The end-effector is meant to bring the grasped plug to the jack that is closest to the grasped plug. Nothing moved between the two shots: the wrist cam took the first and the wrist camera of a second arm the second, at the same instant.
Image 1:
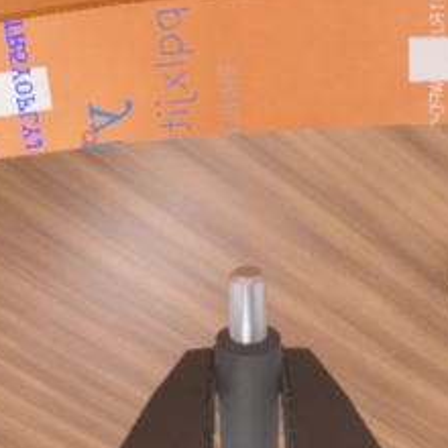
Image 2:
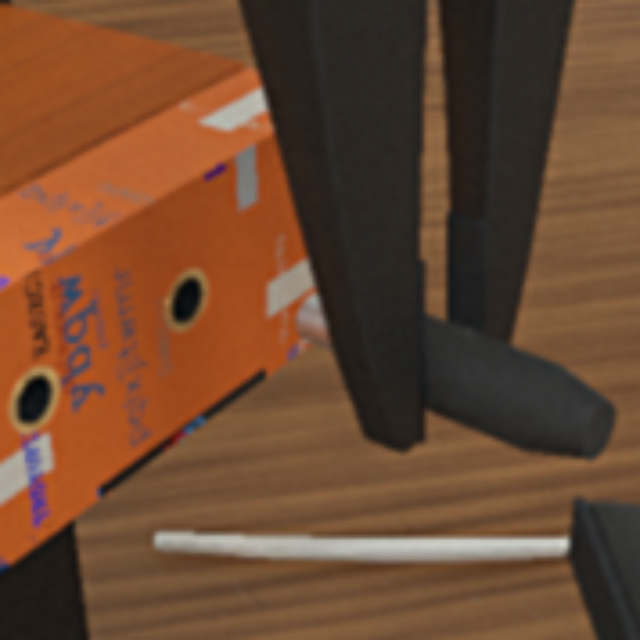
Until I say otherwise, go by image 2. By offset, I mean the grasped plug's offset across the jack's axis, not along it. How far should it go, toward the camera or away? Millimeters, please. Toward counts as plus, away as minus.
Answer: -8 mm
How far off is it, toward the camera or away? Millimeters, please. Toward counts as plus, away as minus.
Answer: +8 mm
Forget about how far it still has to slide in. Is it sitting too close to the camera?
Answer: Yes
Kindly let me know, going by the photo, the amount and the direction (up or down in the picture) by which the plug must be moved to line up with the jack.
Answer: Down, 3 mm
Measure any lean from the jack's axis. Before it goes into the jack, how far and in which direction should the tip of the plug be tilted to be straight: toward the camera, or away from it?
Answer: 4° toward the camera
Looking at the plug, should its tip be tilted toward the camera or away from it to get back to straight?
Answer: toward
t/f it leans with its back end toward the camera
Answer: true
